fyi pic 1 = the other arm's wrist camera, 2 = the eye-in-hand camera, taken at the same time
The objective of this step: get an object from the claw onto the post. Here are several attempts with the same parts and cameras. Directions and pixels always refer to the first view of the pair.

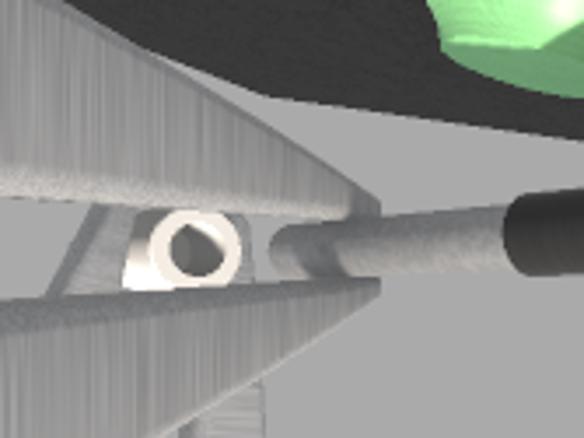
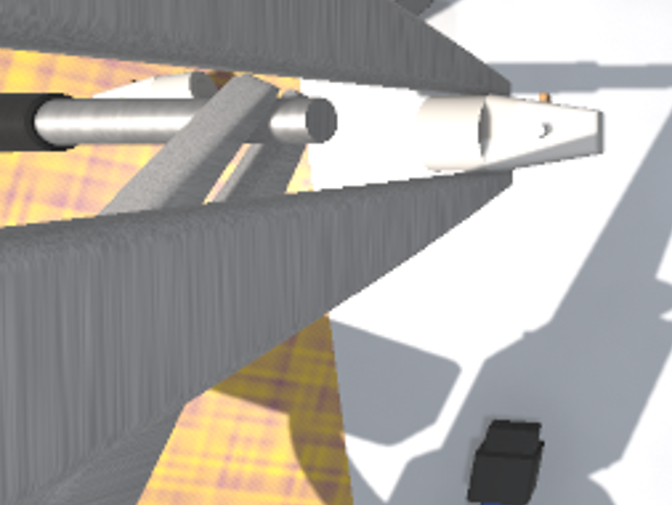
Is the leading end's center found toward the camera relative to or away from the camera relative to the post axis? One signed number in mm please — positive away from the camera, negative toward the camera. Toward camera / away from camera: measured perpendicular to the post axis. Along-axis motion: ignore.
-3

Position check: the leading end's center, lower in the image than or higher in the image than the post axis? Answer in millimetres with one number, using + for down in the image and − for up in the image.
-2

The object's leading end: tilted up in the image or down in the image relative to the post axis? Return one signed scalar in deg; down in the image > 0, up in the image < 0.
1

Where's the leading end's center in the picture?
[198, 249]

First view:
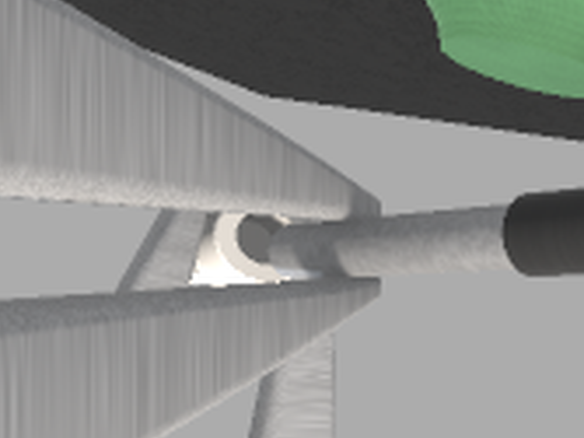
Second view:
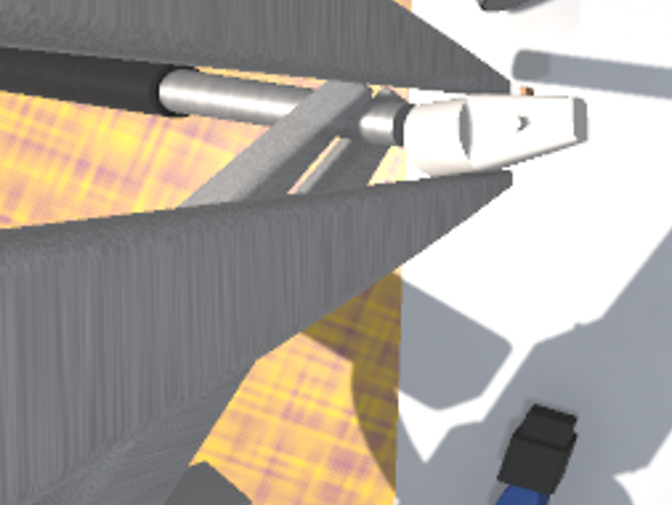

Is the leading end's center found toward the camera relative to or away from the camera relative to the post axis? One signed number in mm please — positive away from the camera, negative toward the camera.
-2

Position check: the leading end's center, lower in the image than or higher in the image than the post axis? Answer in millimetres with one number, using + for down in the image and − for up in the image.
-3

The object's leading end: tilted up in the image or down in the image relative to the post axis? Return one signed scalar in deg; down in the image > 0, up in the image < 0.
-8

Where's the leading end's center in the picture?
[268, 236]

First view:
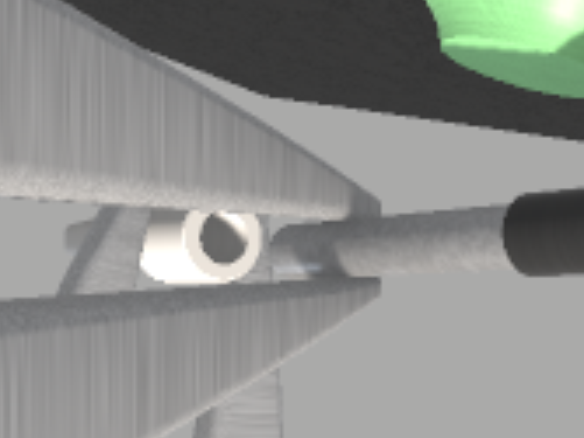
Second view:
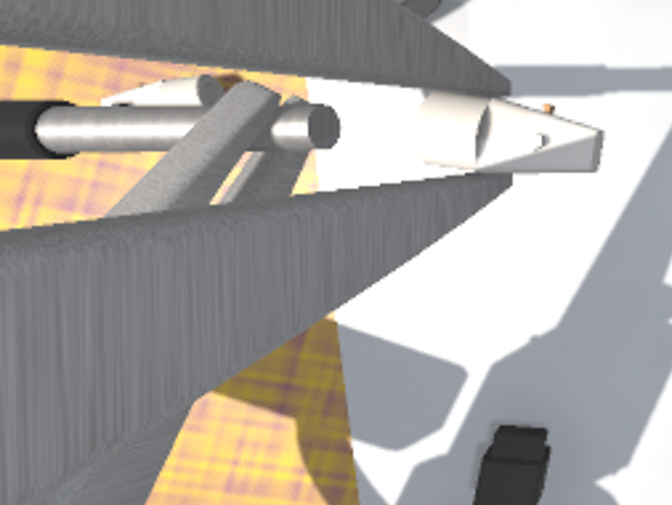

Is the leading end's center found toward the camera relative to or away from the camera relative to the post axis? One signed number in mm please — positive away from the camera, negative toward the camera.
1

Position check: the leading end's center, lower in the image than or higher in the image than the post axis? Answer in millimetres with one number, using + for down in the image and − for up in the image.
-3

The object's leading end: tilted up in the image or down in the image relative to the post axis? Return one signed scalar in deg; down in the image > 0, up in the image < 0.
3

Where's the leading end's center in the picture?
[224, 237]

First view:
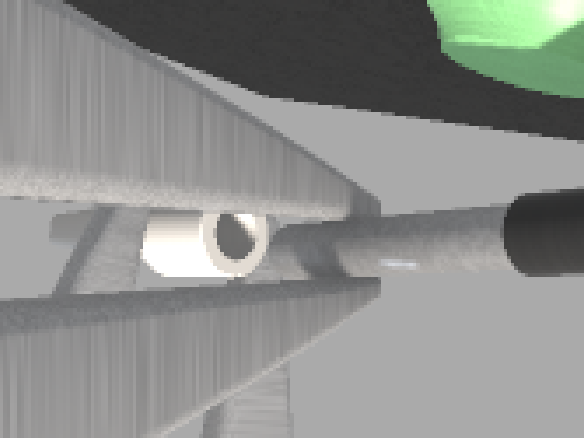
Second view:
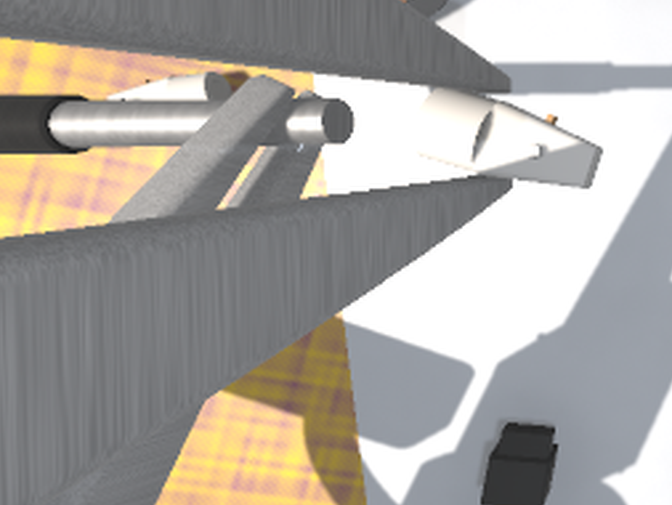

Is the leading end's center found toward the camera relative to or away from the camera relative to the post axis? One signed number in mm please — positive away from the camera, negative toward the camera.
1

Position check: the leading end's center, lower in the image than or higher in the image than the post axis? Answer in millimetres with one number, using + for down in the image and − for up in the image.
-4

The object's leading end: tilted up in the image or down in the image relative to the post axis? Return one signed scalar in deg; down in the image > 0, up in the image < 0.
5

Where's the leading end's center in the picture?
[236, 233]

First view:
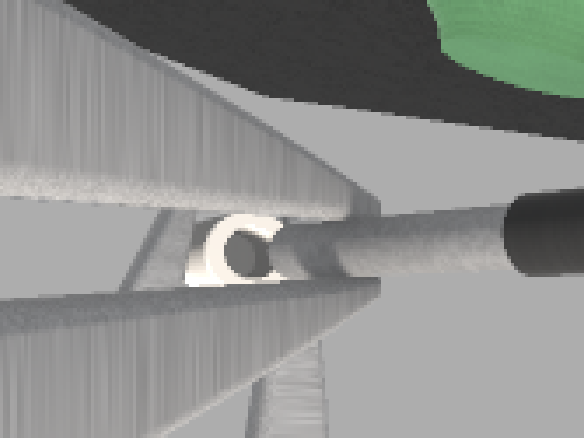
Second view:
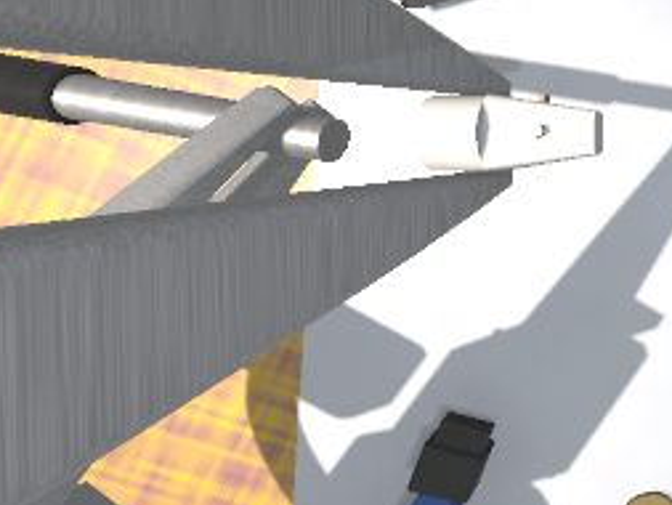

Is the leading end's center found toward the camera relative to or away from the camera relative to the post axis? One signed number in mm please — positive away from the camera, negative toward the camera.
5

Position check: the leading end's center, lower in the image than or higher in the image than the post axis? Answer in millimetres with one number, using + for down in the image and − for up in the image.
0

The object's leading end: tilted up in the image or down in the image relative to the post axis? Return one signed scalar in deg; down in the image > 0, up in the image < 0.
-3

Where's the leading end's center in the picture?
[252, 252]

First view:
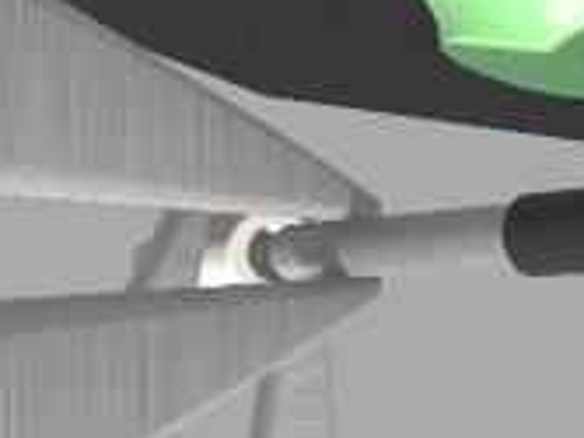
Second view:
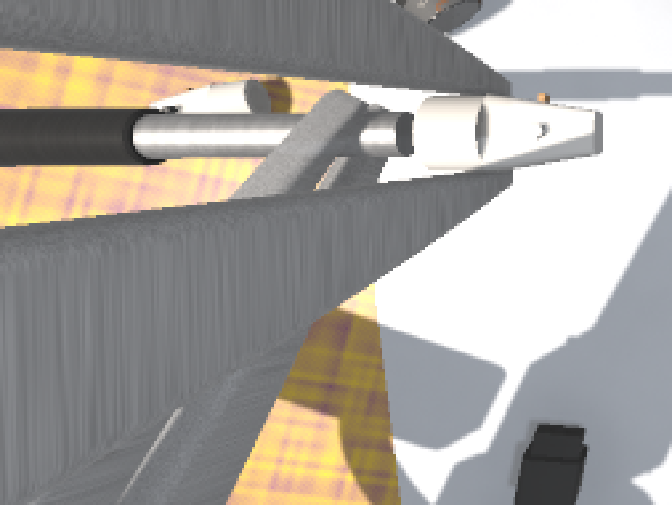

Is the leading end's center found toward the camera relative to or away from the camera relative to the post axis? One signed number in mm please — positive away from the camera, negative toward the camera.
0

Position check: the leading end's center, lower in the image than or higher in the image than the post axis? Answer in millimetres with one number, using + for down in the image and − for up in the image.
0

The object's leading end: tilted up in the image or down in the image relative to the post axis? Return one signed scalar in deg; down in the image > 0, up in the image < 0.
0

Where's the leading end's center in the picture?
[274, 253]
